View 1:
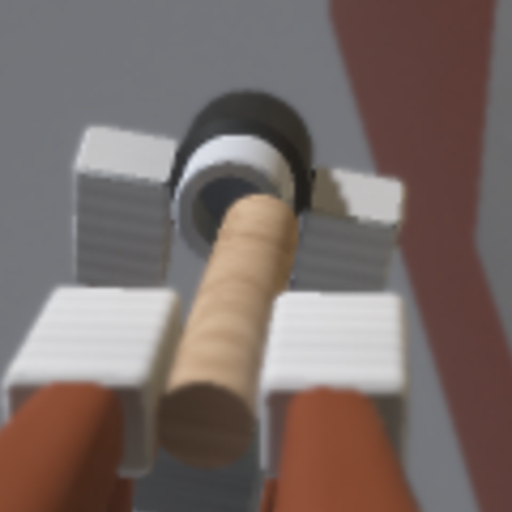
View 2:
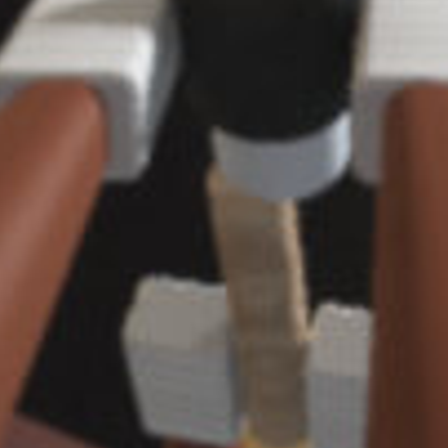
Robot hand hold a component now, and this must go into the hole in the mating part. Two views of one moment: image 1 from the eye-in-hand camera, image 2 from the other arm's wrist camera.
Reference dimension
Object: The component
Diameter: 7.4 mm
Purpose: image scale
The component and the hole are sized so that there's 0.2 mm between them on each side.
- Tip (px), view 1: (261, 230)
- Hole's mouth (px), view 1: (230, 214)
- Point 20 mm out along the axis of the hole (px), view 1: (209, 283)
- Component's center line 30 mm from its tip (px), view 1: (220, 371)
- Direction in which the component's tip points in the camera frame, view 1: [0.06, -0.44, 0.89]
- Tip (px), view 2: (249, 179)
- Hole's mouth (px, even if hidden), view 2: (282, 149)
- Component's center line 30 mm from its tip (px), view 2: (275, 371)
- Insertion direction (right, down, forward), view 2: [0.00, -0.70, -0.72]
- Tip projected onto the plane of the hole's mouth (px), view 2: (244, 143)
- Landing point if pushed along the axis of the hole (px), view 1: (265, 214)

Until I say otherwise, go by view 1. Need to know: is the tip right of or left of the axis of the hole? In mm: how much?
Right, 3 mm

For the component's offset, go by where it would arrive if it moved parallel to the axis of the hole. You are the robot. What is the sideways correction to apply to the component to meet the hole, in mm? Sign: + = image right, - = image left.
-3 mm

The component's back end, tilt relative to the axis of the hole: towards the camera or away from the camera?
Away

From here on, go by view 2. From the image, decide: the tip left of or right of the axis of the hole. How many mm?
Left, 3 mm

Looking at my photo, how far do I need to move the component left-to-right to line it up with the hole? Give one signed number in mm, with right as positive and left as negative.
+3 mm
